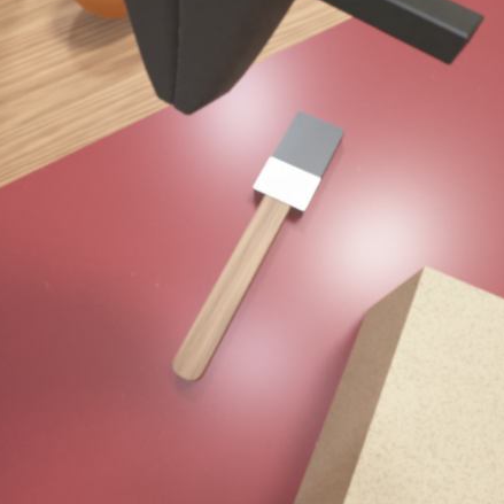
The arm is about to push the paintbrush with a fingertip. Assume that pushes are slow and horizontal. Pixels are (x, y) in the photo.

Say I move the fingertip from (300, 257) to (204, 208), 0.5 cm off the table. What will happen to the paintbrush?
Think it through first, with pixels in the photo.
In the photo, it goes mostly left.
The center of mass is at (270, 216).
The push's line passes below the center of mass.
Pushing left, below the center of mass, turns it clockwise.
Answer: It slides, and turns clockwise by about 35° (seen from above).
